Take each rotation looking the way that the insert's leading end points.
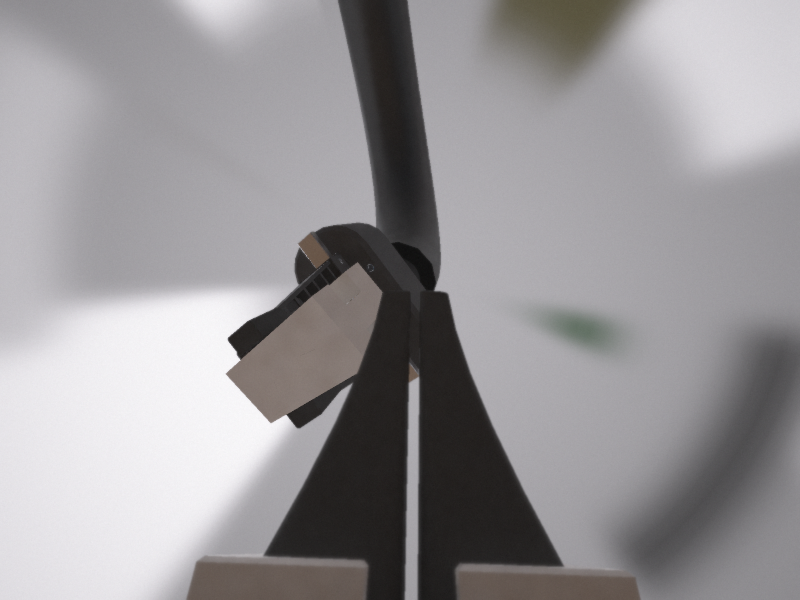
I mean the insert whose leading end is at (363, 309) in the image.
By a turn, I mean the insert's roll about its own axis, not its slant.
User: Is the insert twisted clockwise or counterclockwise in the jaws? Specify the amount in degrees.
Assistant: clockwise, 4°
